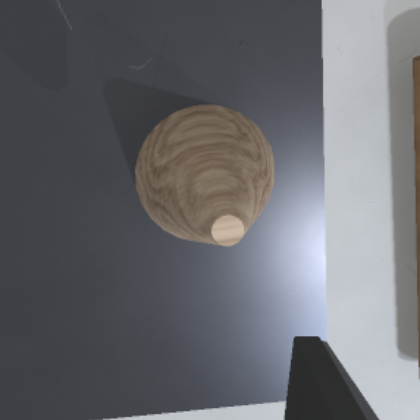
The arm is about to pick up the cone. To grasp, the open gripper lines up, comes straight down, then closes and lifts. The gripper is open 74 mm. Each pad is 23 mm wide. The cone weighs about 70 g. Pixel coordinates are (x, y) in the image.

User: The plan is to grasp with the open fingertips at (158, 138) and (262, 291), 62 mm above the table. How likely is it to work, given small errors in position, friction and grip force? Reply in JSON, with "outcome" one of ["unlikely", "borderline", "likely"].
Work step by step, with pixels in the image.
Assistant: Way in: clear.
The fingers overlap it by 21 mm from their tips.
Width at the pads: 24 mm
Once gripped, the pads press on it about 20° from head-on.
Weight: about 70 g
Center of mass: (210, 188), 2 mm horizontally from the middle of where it's gripped
The pads can hold that.
Answer: {"outcome": "likely"}
